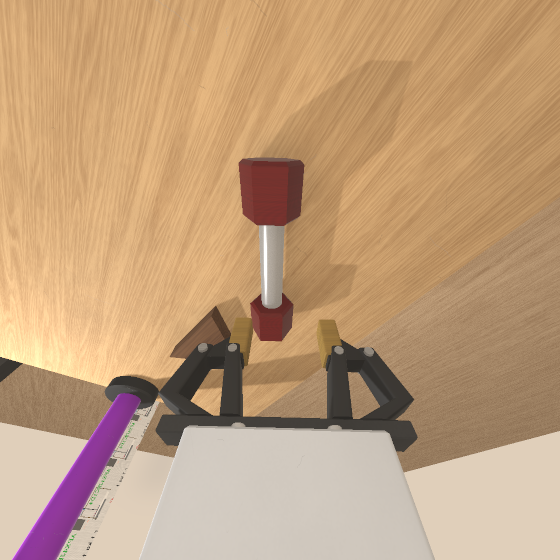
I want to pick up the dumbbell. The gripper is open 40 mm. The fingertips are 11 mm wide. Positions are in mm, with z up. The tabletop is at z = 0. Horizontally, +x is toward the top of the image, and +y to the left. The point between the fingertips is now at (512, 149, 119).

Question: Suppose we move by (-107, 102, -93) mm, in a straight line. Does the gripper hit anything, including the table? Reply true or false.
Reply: false
